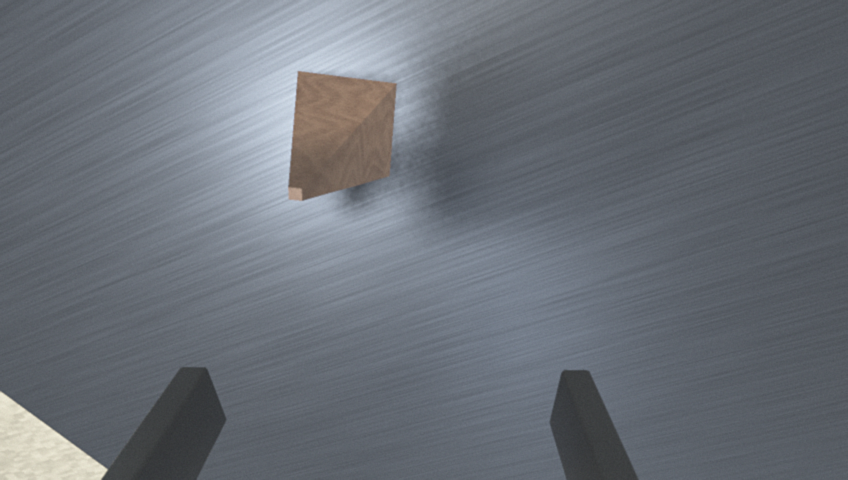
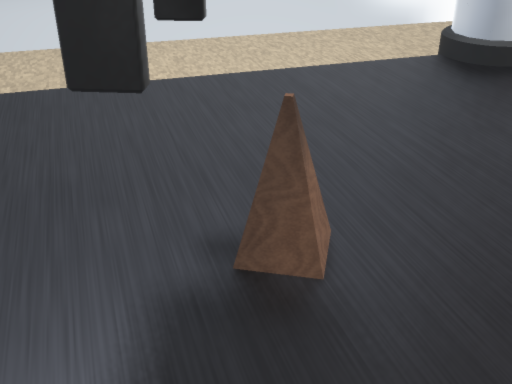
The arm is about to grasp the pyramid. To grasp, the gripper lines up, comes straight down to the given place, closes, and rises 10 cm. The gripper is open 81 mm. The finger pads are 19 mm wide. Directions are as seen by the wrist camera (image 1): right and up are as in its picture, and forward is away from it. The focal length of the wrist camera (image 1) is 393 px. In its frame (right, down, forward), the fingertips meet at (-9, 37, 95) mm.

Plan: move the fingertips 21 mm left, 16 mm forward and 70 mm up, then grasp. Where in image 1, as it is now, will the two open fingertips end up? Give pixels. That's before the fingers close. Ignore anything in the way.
(173, 125) and (458, 125)

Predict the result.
It's held firmly, and lifts cleanly.

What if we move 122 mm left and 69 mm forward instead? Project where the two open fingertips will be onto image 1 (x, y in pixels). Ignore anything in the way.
(13, 328) and (205, 329)

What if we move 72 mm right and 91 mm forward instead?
(470, 317) and (641, 318)

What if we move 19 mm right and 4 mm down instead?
(296, 407) and (630, 410)

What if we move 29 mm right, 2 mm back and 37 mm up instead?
(335, 240) and (678, 241)
